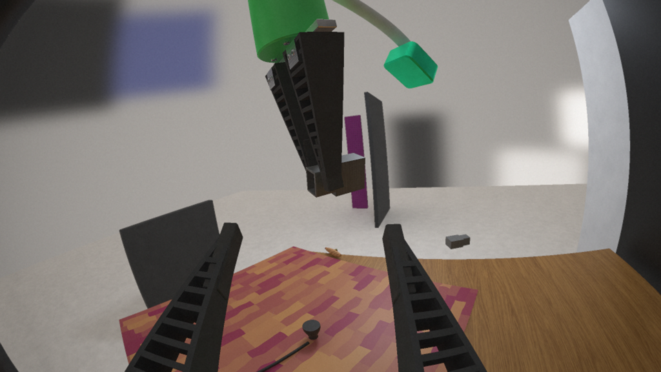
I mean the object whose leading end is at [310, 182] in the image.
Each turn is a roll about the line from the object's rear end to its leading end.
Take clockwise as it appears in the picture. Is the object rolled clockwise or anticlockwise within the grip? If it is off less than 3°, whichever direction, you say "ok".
clockwise
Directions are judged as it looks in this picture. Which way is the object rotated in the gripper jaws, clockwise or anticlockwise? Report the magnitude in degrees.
14° clockwise
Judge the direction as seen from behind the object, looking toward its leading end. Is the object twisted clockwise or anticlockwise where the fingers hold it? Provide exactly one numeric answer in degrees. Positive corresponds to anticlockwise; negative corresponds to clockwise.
14
